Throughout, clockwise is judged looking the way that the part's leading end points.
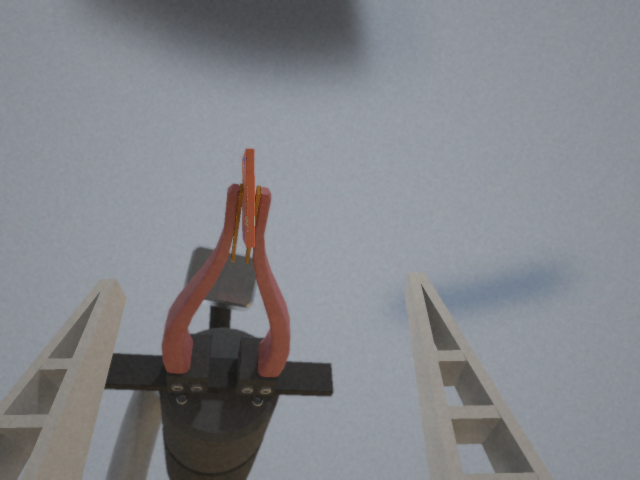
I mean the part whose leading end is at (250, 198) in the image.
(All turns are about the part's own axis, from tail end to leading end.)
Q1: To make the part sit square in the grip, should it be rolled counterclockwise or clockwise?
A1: Counterclockwise
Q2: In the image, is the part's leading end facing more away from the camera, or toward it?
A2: Toward
